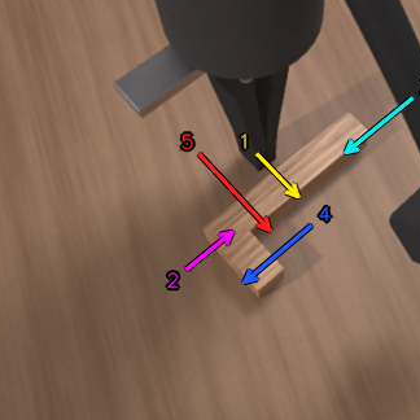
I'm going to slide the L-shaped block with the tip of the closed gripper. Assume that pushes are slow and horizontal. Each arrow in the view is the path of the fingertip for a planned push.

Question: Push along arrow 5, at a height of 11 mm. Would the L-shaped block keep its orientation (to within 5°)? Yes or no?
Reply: No
